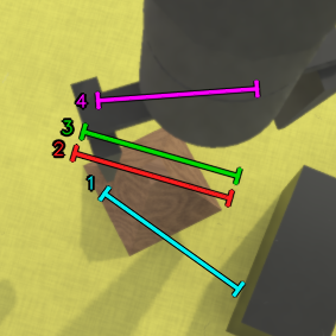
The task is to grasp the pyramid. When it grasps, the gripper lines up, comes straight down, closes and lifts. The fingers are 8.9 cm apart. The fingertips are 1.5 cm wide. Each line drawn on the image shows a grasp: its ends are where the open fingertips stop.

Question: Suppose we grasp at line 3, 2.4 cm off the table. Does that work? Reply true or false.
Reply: false
